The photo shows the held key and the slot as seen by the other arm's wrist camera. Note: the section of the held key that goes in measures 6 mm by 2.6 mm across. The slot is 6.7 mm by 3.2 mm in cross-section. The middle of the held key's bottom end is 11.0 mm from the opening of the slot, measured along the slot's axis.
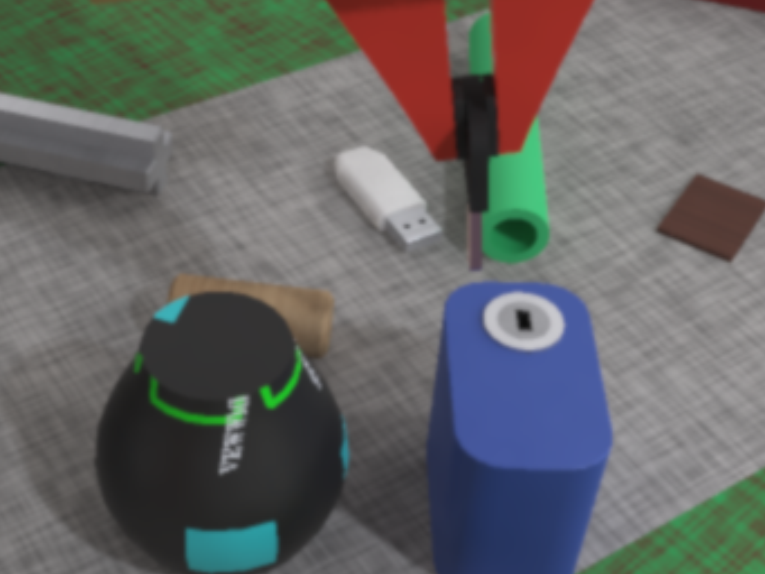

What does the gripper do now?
Swing the held key's rear end 6 deg right and 5 deg farther from the camera, pivoting on its lower end. Shift the held key 12.6 mm right and 2.3 mm closer to the camera. Then push it straight in.
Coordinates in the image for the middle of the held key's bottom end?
x=474, y=268
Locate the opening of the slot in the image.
x=523, y=320
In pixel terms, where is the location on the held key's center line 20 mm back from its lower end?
x=474, y=201
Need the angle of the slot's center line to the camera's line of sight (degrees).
46
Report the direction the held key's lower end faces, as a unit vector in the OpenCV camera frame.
[0.06, 0.63, 0.77]
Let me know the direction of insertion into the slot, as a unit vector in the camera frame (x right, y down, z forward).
[-0.05, 0.68, 0.73]
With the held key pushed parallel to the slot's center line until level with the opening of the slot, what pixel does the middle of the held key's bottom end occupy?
x=469, y=304
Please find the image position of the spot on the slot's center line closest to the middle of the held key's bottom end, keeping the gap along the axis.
x=530, y=284
